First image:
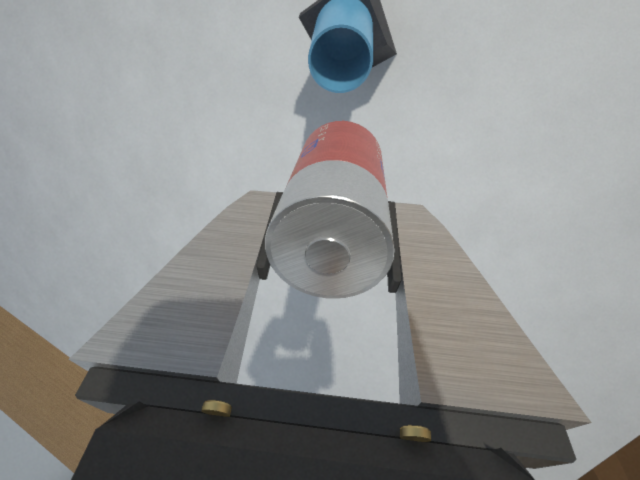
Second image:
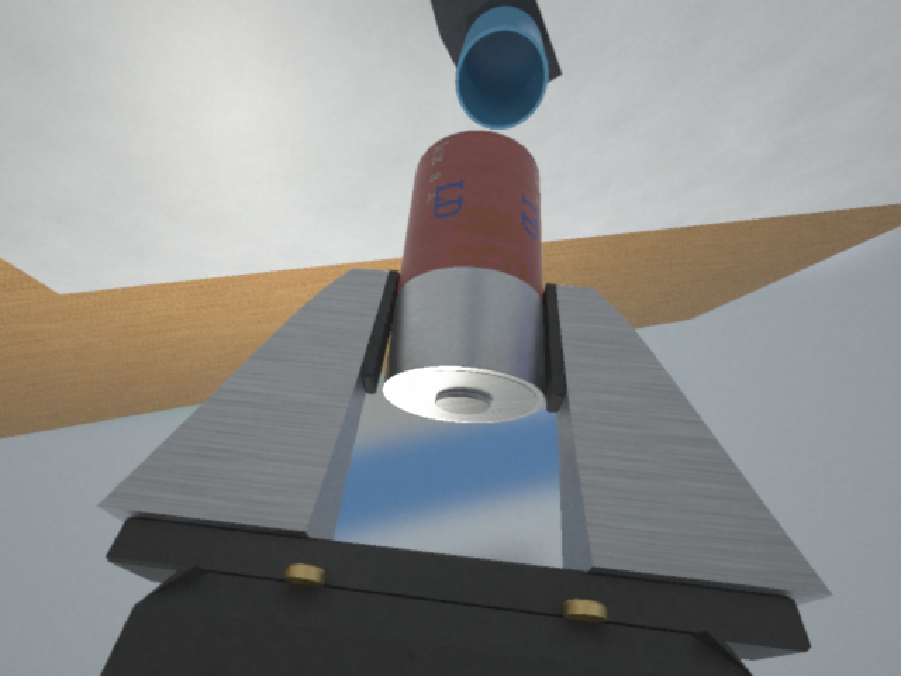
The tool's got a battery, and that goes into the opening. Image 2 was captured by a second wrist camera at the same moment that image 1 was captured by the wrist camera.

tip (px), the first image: (340, 161)
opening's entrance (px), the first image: (340, 61)
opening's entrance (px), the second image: (501, 81)
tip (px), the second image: (476, 183)
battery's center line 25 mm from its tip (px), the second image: (471, 258)
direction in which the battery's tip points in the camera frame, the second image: [0.08, -0.89, 0.45]
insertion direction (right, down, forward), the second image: [0.11, -0.70, 0.70]
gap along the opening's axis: 89 mm
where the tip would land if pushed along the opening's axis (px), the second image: (487, 84)
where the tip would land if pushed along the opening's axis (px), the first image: (349, 59)
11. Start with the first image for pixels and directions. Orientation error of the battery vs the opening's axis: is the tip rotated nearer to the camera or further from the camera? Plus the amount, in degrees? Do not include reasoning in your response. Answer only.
18° further
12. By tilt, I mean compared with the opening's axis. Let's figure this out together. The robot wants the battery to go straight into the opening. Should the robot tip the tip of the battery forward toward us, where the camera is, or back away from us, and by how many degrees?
Forward toward us, 18 degrees.
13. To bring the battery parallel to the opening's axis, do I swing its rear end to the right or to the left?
right
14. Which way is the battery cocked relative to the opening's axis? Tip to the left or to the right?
right
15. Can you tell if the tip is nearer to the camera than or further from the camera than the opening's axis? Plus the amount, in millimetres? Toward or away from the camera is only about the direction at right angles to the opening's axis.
1 mm nearer
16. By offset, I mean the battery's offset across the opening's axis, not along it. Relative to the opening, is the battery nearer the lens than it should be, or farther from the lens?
Nearer
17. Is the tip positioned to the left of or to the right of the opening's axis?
right
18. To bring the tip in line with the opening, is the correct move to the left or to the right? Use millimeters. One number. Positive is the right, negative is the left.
-5
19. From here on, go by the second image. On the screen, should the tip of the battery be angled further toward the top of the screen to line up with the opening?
No
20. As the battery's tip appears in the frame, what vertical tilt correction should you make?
Tip tilted down
